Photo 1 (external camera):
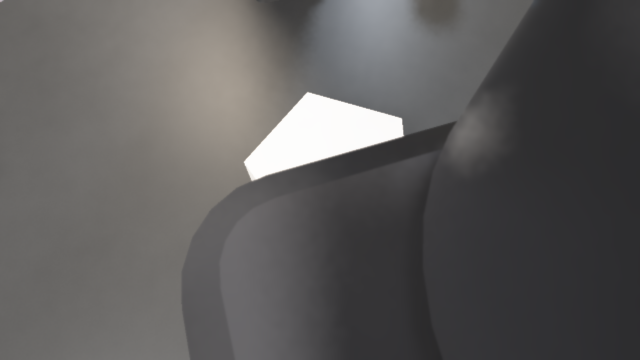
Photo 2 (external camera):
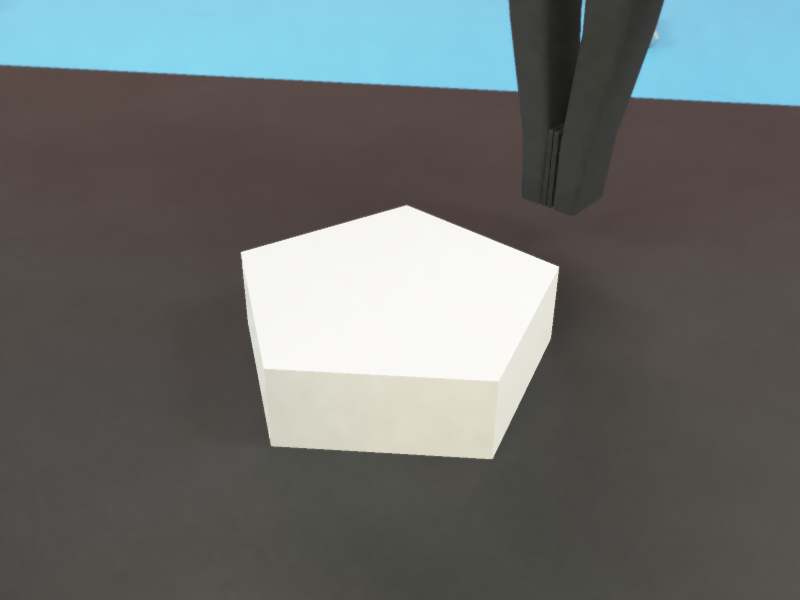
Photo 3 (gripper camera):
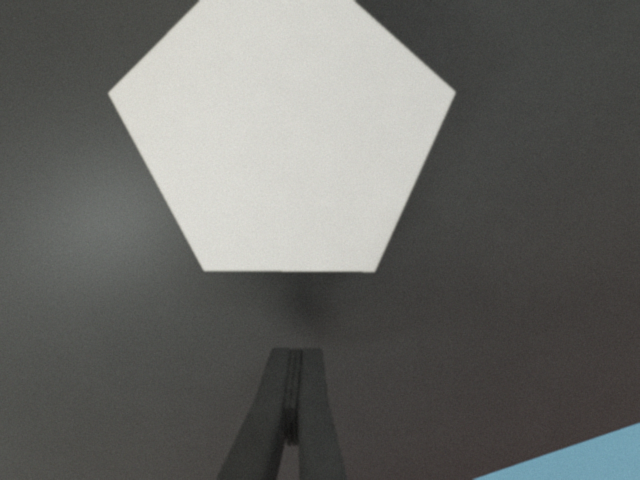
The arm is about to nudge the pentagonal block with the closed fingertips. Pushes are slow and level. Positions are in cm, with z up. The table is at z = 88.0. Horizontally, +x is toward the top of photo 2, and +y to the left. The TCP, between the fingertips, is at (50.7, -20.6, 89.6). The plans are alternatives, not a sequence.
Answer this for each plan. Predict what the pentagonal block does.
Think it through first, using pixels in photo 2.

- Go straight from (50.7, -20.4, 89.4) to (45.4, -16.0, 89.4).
Center of mass: (393, 324)
Path: (555, 204) to (410, 302)
The line of the push goes through the center of mass.
That leaves almost no lever to turn it.
Answer: It slides along with almost no turn.

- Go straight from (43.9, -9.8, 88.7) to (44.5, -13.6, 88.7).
Center of mass: (393, 324)
Path: (153, 358) to (312, 345)
The line of the push goes through the center of mass.
That leaves almost no lever to turn it.
Answer: It slides along with almost no turn.

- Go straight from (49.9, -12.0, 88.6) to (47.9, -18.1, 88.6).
Center of mass: (393, 324)
Path: (273, 239) to (483, 276)
Looking along the push, its line passes 3.7 cm left of the center of mass.
Pushing on the left turns it clockwise.
Answer: It slides, and turns clockwise by about 35° (seen from above).
